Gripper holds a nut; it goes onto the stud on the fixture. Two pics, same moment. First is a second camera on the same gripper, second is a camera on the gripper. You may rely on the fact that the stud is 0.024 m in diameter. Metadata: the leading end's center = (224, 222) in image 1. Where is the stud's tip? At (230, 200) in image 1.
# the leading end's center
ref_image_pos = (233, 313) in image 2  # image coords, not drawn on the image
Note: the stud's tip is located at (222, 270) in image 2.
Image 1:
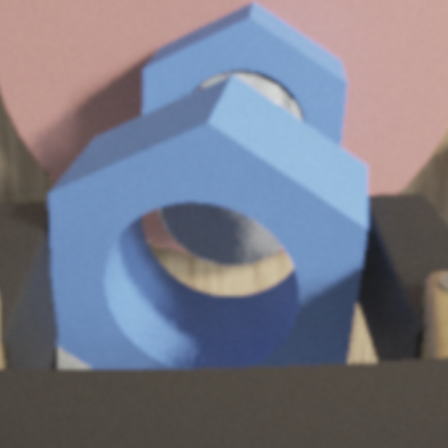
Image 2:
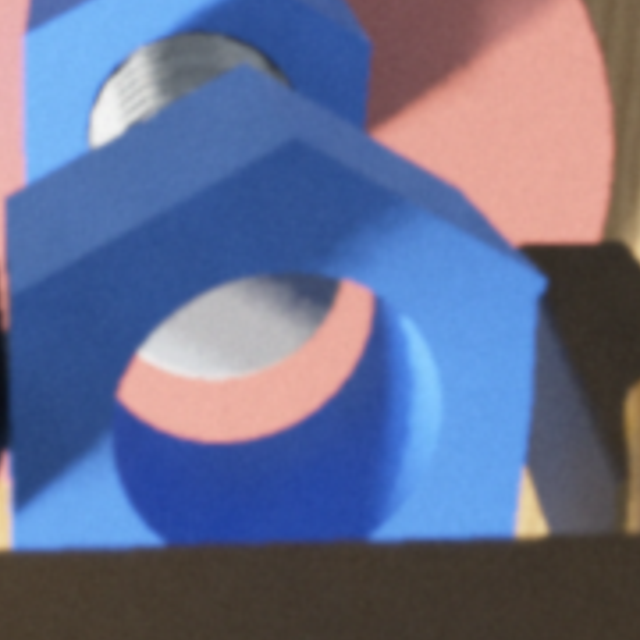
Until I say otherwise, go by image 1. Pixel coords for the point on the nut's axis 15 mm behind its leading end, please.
(207, 271)

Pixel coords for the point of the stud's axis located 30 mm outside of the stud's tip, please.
(214, 290)

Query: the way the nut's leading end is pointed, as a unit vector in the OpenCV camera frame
[0.15, -0.36, 0.92]

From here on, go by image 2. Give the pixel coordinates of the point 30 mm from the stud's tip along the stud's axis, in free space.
(256, 448)

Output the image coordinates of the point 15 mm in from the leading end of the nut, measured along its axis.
(265, 393)

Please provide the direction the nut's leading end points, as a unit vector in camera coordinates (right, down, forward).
[-0.19, -0.33, 0.93]

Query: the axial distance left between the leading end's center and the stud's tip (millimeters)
8.6

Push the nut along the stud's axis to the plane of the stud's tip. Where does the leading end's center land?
(224, 270)

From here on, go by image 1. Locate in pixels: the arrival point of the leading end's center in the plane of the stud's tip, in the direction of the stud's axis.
(228, 200)

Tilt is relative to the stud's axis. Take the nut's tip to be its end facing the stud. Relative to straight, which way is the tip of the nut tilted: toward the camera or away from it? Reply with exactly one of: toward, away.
toward

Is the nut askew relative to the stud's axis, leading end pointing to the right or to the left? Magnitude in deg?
4° right
